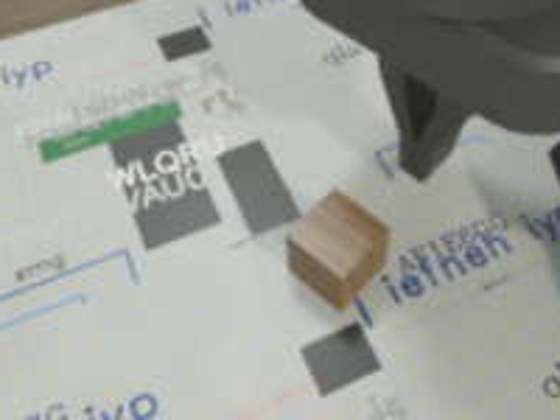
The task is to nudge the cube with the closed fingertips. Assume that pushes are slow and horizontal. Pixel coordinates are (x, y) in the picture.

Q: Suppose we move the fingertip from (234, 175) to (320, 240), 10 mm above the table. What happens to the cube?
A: It slides along with almost no turn.
